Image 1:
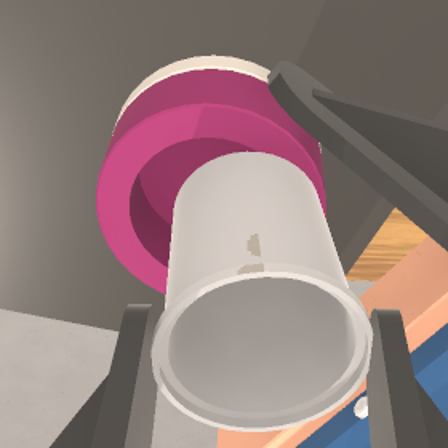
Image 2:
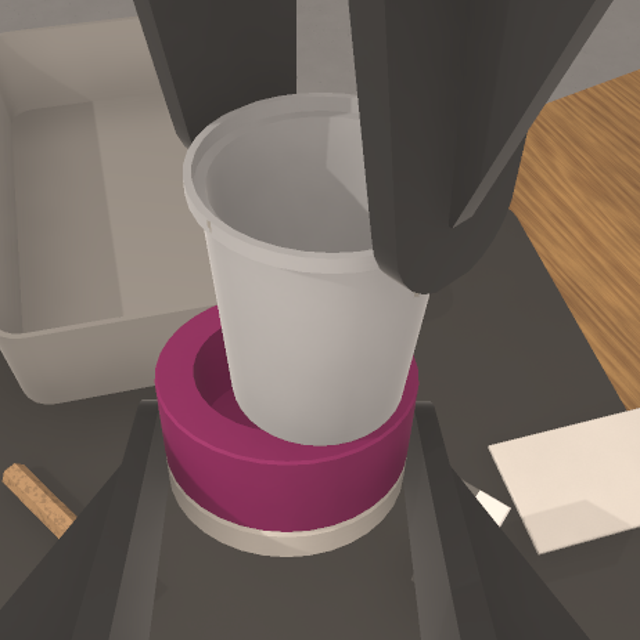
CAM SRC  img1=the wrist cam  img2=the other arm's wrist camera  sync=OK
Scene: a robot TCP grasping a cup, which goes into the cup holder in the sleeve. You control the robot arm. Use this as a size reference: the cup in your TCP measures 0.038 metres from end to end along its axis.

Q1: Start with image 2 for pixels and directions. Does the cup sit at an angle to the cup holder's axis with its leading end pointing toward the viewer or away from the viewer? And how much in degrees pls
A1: away, 7.1 degrees

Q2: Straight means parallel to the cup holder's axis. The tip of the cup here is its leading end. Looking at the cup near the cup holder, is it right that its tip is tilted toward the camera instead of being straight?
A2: No

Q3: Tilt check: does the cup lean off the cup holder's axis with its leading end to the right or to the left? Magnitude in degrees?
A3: right, 0.2 degrees

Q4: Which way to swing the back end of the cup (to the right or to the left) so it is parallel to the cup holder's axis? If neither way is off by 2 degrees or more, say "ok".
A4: ok

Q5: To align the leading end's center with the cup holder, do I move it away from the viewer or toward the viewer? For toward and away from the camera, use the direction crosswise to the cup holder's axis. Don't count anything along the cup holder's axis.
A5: away

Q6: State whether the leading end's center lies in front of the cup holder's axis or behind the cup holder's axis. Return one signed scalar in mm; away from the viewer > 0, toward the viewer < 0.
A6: -5
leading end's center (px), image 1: (247, 215)
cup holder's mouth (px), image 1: (211, 212)
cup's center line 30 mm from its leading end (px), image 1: (260, 325)
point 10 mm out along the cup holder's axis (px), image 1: (208, 241)
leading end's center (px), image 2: (317, 377)
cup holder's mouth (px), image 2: (287, 366)
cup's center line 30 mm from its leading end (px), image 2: (324, 218)
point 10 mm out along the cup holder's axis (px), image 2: (287, 316)
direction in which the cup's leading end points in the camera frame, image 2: [-0.02, 0.63, 0.78]
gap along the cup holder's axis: 2 mm
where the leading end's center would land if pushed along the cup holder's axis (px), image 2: (317, 385)
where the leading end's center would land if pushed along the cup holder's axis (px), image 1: (247, 210)

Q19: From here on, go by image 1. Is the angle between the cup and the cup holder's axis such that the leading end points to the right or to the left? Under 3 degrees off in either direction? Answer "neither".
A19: left
